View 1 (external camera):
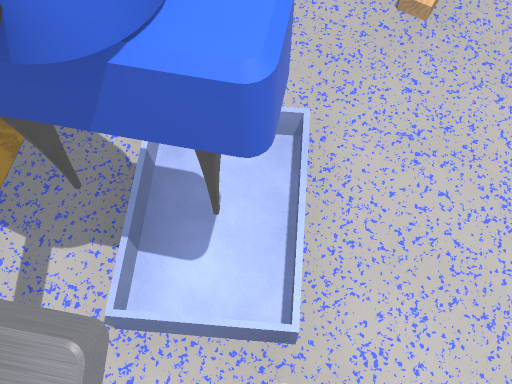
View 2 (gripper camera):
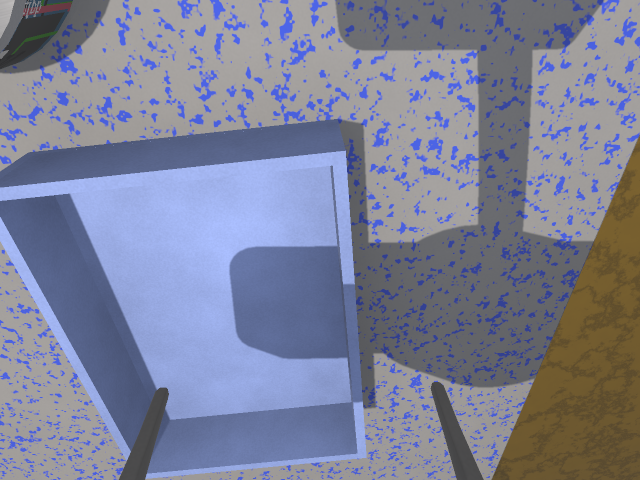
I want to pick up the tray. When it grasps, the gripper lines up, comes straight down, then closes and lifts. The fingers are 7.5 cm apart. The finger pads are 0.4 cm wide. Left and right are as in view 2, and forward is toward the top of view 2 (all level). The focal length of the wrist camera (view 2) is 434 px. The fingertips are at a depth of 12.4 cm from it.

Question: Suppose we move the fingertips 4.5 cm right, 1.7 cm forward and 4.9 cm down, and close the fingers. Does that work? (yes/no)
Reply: yes
